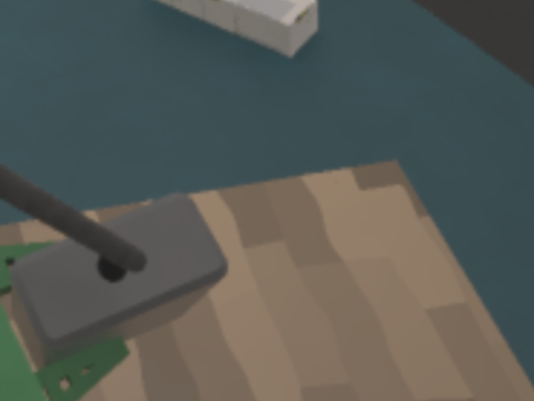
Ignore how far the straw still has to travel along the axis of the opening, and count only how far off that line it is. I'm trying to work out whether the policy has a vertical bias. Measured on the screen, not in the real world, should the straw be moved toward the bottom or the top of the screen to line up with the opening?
Top

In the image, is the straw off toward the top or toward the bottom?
Bottom

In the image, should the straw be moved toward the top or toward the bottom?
Top

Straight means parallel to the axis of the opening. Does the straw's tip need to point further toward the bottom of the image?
No

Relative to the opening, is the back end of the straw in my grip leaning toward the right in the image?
No

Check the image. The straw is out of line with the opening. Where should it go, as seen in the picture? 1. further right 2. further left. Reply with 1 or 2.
2

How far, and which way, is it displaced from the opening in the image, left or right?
1.4 mm right
